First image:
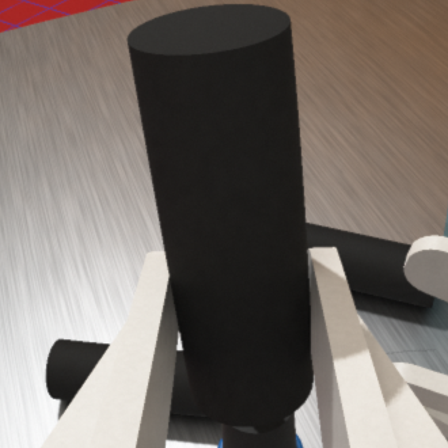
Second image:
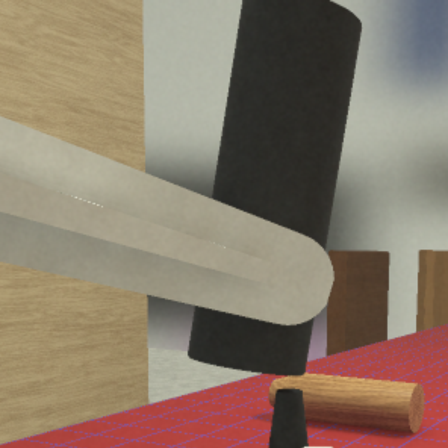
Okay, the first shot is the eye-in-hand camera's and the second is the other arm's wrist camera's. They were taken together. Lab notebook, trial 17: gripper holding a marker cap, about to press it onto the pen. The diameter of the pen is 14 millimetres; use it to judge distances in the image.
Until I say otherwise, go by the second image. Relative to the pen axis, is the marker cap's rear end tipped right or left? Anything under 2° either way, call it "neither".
Right
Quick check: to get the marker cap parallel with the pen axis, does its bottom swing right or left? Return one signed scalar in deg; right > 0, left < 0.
8.7
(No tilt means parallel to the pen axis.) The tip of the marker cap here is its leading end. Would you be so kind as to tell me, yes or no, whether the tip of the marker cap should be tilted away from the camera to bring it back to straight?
Yes
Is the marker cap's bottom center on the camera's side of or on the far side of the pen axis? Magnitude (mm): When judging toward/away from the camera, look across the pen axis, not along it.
Camera's side, 0.7 mm
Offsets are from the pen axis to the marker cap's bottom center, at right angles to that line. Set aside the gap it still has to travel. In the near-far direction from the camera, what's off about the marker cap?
It's too near the camera.
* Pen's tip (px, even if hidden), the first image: [255, 363]
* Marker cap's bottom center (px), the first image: [251, 382]
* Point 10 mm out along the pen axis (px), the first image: [252, 323]
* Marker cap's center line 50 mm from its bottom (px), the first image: [213, 64]
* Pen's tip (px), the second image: [289, 390]
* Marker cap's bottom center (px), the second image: [246, 365]
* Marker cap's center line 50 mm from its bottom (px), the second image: [297, 46]
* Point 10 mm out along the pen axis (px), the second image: [290, 328]
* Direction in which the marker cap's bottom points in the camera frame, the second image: [-0.17, 0.98, 0.06]
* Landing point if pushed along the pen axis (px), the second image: [246, 391]
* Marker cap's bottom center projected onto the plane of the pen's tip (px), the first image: [252, 398]
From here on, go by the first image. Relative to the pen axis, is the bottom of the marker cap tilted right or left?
Right
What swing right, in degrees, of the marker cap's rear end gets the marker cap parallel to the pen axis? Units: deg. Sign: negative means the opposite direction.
1.8
